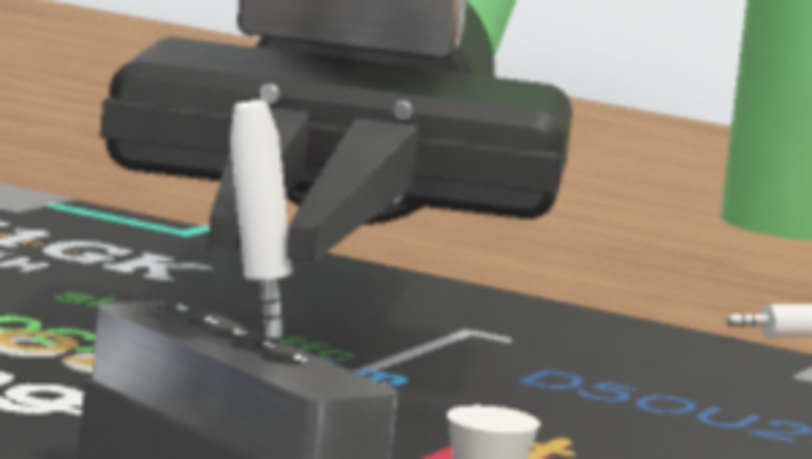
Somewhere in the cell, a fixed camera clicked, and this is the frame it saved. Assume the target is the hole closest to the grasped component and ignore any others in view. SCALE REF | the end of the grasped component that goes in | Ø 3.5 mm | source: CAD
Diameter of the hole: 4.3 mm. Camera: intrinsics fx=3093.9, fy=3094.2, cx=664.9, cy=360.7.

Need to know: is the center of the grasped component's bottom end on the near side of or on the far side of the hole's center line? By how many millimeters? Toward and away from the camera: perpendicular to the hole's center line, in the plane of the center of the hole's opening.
Hard to tell from this view: somewhere between 2.0 mm to the near side and 8.0 mm to the far side. I'd look again from closer, or from another side.
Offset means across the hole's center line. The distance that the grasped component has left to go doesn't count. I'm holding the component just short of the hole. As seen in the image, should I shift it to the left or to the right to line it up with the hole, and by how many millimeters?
To the right, 2.4 mm
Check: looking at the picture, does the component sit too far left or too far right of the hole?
Too far left
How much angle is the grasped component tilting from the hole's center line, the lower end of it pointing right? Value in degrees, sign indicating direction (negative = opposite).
11
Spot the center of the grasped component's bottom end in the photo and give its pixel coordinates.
(274, 337)
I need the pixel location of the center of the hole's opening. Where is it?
(284, 359)
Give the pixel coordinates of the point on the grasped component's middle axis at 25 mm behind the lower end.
(263, 224)
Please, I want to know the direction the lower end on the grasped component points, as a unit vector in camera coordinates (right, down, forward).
[0.07, 0.97, 0.22]
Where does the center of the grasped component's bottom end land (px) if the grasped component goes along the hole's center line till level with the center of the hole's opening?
(272, 358)
